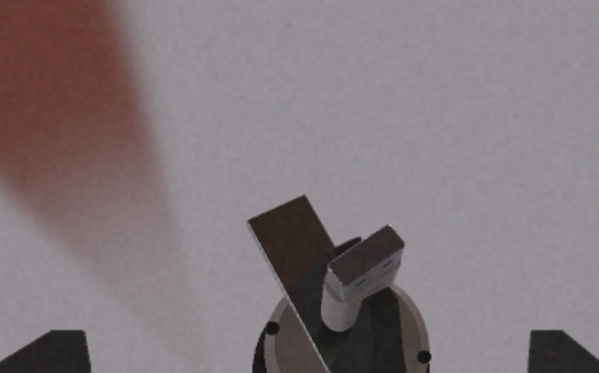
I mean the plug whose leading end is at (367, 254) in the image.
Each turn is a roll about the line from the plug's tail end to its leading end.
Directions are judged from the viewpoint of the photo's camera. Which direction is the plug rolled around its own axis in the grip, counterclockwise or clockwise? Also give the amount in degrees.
9 deg counterclockwise
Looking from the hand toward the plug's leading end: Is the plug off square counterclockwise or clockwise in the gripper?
Clockwise
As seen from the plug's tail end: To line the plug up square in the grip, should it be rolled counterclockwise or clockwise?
Counterclockwise
